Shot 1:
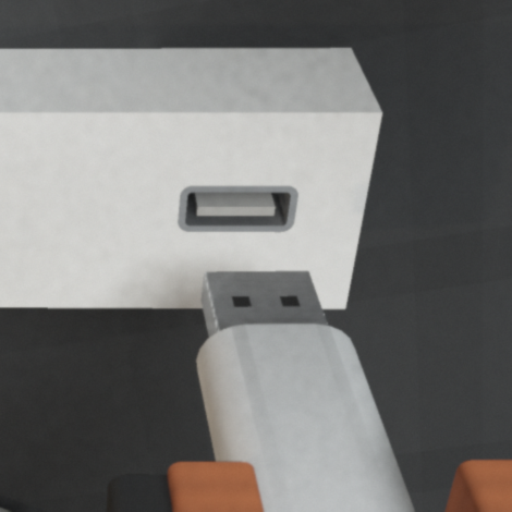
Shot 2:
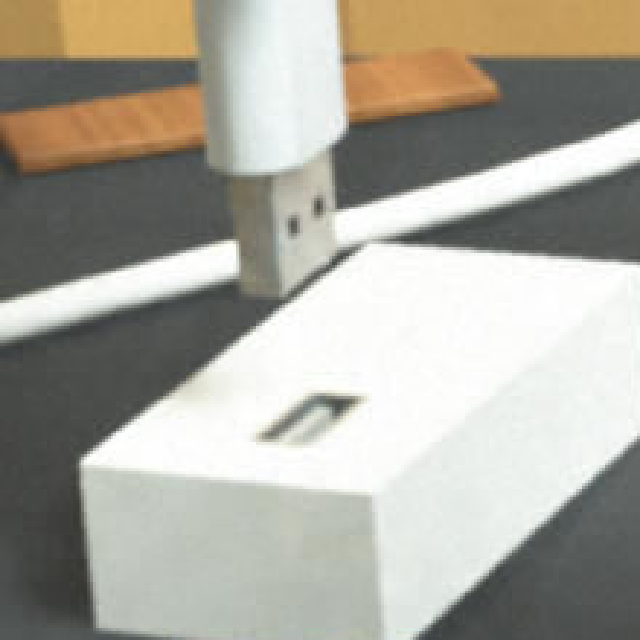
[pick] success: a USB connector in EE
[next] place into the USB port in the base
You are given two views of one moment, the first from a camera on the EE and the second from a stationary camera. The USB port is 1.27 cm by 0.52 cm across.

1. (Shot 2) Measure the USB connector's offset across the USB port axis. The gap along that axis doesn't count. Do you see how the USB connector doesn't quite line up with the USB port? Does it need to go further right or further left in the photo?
It needs to go further right.
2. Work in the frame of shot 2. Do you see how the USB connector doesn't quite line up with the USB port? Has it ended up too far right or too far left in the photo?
It's ended up too far left.
